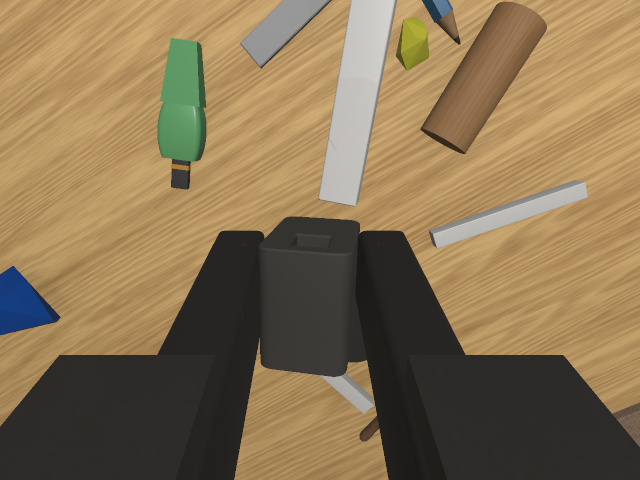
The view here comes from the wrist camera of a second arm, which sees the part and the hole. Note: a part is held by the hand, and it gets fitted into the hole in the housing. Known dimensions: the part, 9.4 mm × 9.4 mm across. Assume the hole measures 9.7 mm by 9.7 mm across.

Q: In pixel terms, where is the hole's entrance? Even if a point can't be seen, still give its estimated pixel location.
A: [311, 240]
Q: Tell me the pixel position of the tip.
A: [338, 200]
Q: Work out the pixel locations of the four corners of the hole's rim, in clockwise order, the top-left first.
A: [296, 233], [331, 236], [326, 247], [289, 244]
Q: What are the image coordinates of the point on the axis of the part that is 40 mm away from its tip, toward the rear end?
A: [369, 27]
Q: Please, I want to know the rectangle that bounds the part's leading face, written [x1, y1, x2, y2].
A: [317, 194, 358, 207]
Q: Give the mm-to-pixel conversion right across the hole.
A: 3.8
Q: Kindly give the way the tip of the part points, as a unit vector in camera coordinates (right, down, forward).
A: [-0.16, 0.95, 0.28]
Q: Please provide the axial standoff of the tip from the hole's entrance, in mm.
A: 11.1 mm
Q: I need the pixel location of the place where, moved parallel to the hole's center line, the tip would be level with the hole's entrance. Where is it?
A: [337, 242]
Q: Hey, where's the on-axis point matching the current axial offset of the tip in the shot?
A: [312, 198]
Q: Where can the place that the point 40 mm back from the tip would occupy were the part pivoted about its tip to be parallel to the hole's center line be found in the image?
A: [346, 23]
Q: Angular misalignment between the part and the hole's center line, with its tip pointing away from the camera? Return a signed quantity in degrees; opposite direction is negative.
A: -2.0
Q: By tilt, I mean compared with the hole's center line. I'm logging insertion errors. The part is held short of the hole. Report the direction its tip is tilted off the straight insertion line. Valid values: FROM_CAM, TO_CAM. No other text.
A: TO_CAM
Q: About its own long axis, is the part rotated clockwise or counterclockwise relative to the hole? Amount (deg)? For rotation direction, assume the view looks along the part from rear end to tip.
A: clockwise, 1.3°
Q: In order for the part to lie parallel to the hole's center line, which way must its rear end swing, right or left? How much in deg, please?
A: left, 7.7°
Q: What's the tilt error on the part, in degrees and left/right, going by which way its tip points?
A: 7.7° left
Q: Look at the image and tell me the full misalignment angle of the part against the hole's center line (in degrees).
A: 7.9°
